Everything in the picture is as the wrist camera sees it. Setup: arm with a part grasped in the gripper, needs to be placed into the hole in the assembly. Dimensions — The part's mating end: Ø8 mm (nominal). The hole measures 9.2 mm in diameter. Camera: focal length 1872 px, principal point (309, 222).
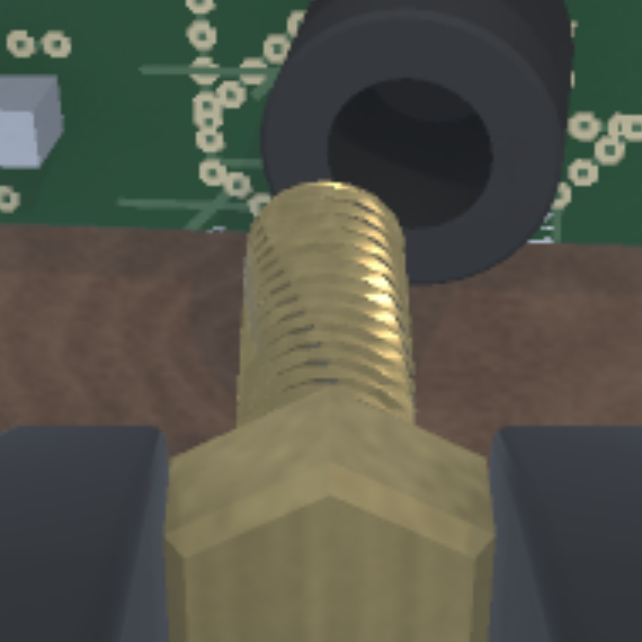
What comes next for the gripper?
Swing the part's tail end 10° left and 3° to the near side, pivoting on its leading end. Shift the part 2.9 mm right. Then push it straight in.
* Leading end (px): (324, 244)
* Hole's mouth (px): (409, 155)
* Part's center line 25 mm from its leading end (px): (328, 602)
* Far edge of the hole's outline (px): (388, 225)
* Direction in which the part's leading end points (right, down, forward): [0.00, -0.54, 0.84]
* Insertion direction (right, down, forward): [0.16, -0.46, 0.87]
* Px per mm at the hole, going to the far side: 16.3
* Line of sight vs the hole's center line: 26°
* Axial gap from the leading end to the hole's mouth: 11.4 mm
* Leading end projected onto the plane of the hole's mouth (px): (356, 147)
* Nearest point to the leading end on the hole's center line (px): (383, 253)
